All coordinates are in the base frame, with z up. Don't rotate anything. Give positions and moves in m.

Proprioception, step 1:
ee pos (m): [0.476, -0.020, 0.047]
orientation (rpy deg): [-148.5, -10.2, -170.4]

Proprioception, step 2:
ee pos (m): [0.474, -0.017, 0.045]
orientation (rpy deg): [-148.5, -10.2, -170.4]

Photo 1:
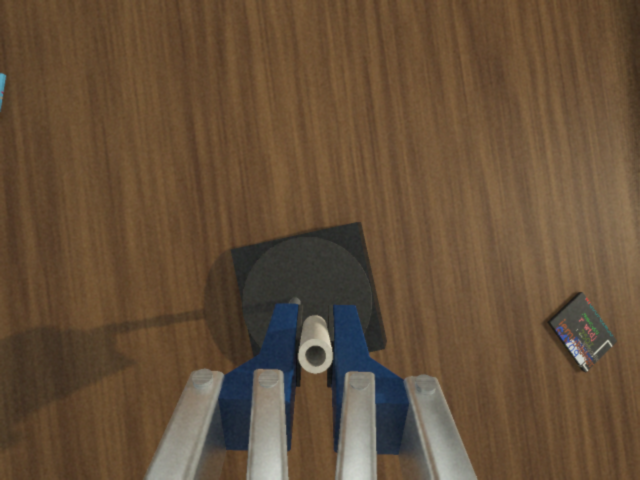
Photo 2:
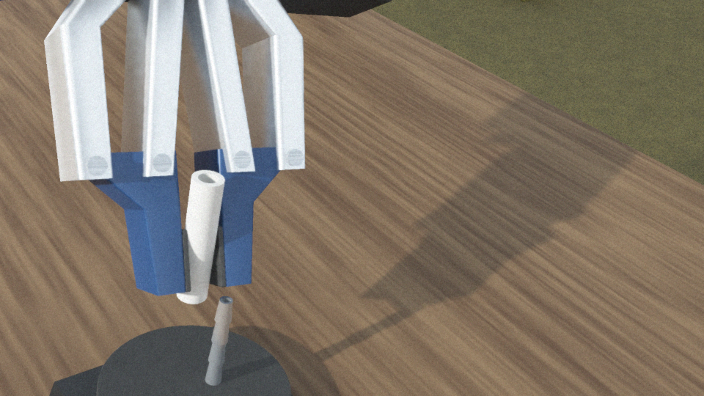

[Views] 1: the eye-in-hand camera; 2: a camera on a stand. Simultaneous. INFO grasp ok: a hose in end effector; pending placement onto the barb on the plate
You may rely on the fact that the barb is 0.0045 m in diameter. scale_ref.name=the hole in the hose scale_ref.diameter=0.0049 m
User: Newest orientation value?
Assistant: [-148.5, -10.2, -170.4]

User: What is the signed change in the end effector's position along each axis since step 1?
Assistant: [-0.002, 0.003, -0.002]

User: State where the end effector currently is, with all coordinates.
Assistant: [0.474, -0.017, 0.045]
